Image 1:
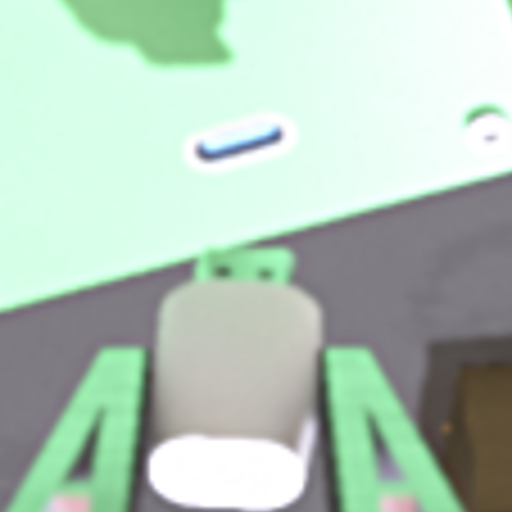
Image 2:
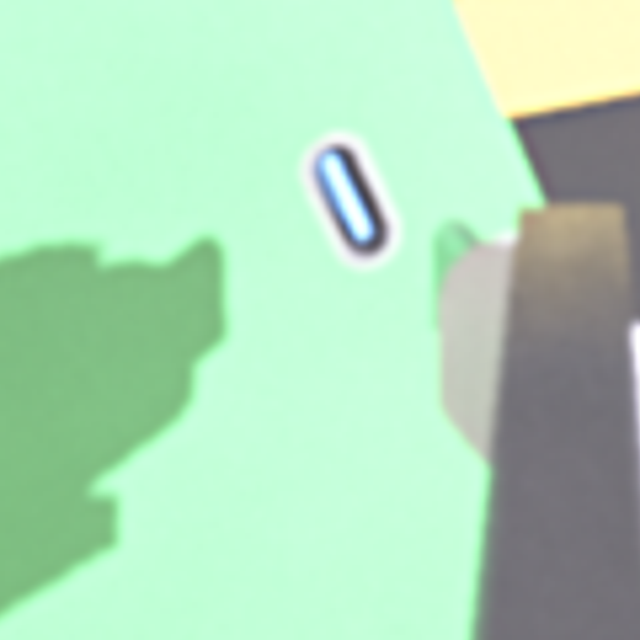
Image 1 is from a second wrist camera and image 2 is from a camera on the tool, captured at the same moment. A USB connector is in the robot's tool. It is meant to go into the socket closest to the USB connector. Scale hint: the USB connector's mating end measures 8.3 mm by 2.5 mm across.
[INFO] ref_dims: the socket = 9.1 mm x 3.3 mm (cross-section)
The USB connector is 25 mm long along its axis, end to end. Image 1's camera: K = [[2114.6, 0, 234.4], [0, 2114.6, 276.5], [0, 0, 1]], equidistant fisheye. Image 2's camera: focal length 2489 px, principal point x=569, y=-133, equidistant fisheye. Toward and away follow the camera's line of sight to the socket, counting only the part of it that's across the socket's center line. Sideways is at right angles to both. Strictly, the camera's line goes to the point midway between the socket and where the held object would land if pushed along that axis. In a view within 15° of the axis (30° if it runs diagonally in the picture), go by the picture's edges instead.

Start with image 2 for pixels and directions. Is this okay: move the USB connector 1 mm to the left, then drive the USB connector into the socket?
Not yet. Roll the USB connector 22° anticlockwise, as seen from its back end. Then make that move, and guide it straight in.
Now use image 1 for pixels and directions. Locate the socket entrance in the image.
x=239, y=142
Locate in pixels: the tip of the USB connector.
x=246, y=256
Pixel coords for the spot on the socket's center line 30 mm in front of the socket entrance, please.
x=231, y=385
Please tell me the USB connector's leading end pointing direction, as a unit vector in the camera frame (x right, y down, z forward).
[0.07, -0.70, 0.71]
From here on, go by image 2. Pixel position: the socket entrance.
x=351, y=202
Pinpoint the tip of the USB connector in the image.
x=449, y=277
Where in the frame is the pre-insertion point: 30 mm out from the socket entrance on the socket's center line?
x=556, y=410
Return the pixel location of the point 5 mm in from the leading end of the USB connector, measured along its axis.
x=484, y=315
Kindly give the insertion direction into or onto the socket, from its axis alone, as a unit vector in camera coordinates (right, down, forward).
[-0.45, -0.27, 0.85]
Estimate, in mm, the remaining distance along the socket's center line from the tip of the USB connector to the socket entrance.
14 mm
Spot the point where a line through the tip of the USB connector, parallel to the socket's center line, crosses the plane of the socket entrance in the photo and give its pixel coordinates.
x=359, y=187
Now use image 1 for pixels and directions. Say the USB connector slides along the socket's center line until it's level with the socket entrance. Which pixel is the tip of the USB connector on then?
x=249, y=147
